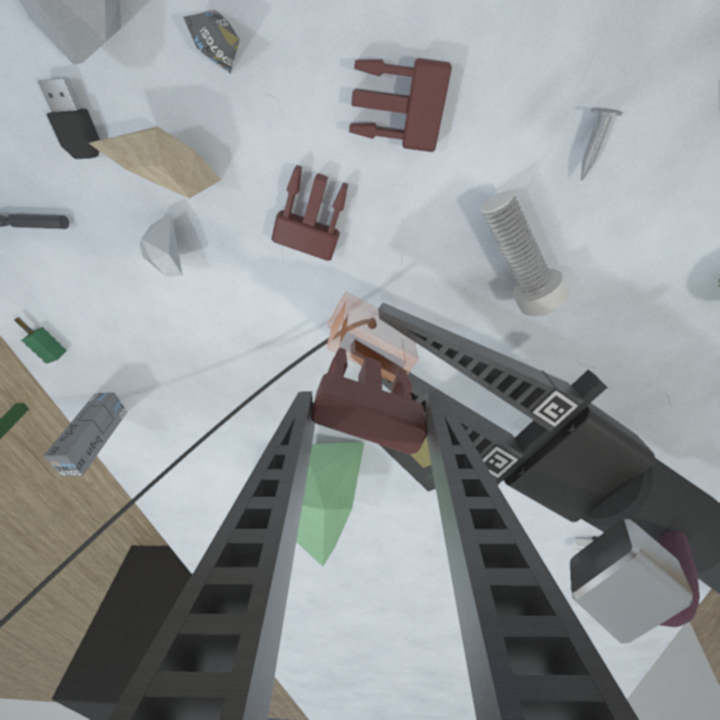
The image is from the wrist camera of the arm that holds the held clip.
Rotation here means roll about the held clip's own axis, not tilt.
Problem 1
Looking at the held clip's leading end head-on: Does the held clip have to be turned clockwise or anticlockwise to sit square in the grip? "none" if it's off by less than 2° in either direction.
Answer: Clockwise
